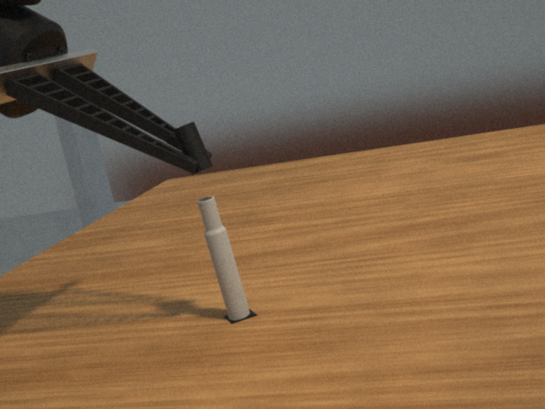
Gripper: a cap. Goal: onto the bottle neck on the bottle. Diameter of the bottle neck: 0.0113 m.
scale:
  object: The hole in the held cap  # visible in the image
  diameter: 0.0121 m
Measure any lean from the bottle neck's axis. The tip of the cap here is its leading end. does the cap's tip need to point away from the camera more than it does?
yes
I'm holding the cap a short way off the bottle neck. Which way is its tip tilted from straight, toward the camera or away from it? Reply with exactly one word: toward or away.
toward
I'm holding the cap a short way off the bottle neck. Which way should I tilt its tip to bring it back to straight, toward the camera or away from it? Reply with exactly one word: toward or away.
away
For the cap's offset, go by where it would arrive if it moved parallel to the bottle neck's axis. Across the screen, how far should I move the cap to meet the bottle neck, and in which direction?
3.2 mm to the left
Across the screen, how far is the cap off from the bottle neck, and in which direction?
3.2 mm to the right
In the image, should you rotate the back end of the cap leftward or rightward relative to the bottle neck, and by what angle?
Rightward, 7°
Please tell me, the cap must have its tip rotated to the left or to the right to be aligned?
To the left.
